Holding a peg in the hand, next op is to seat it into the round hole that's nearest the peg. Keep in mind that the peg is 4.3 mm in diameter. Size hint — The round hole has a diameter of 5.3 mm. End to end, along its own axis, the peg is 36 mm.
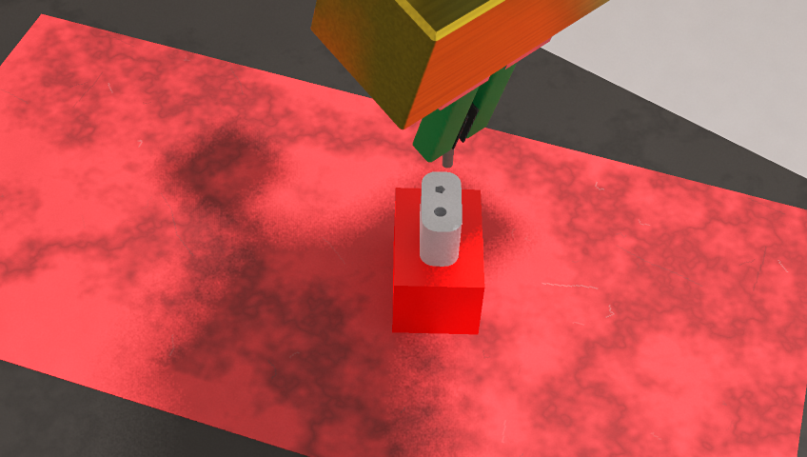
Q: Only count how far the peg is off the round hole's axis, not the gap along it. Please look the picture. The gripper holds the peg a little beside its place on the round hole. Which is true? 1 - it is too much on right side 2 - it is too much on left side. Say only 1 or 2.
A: 1
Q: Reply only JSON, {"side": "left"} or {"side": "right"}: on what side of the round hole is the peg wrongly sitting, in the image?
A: {"side": "right"}
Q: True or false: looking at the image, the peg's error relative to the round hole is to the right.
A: True
